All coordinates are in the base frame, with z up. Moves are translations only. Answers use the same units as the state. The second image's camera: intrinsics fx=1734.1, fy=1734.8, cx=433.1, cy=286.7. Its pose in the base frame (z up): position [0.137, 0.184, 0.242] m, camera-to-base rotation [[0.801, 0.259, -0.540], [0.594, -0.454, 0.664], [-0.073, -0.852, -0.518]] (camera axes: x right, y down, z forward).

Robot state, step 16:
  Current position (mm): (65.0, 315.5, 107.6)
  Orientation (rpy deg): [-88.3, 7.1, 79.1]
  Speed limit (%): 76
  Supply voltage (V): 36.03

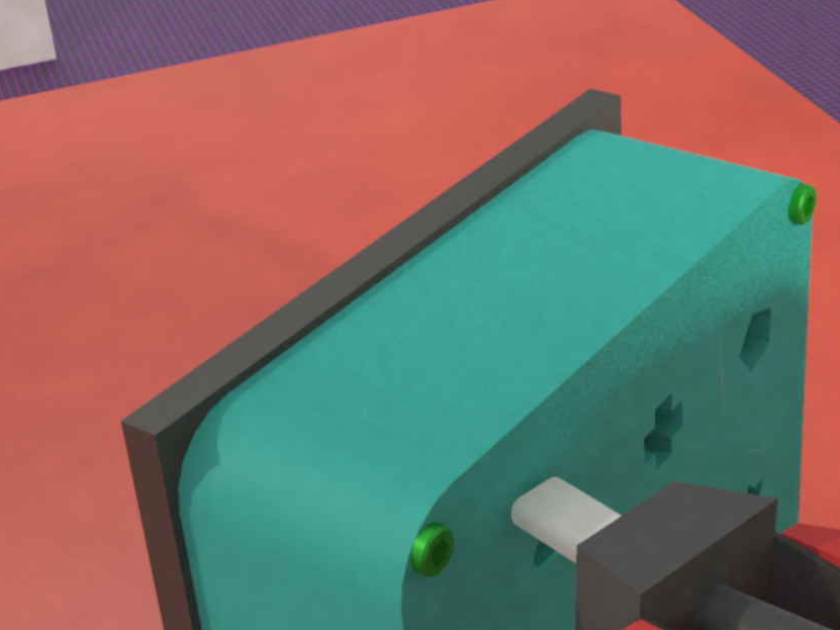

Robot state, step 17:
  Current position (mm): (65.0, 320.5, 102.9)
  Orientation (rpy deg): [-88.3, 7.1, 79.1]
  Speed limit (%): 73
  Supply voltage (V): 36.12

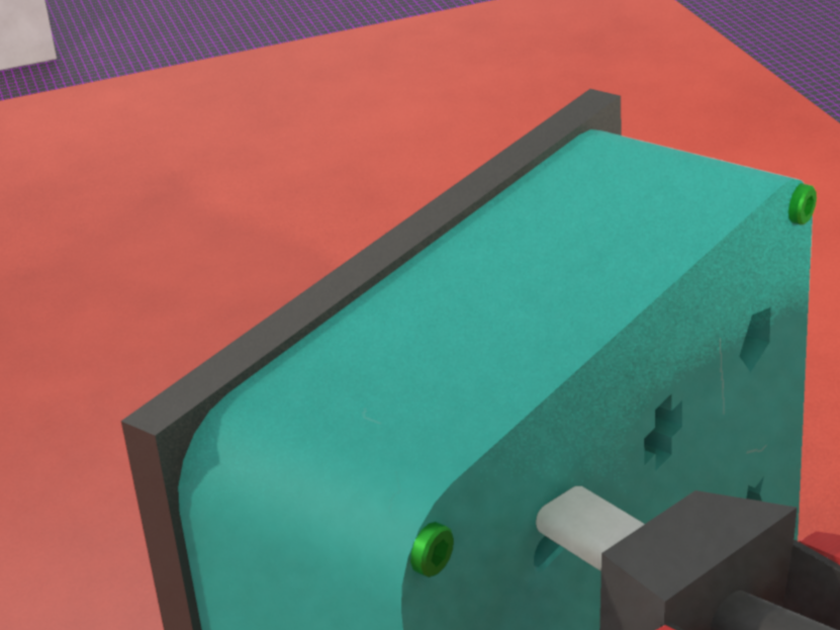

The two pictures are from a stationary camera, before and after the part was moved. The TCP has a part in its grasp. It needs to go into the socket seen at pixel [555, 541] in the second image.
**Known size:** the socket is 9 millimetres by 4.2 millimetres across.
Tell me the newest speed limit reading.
73%

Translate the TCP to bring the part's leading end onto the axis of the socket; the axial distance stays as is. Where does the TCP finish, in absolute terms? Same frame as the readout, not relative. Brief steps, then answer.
Now at (65.0, 320.5, 102.9)
Move by (0.0, 0.2, -6.0)
x: 65.0 + 0.0 = 65.0
y: 320.5 + 0.2 = 320.7
z: 102.9 - 6.0 = 96.9
So: (65.0, 320.7, 96.9)
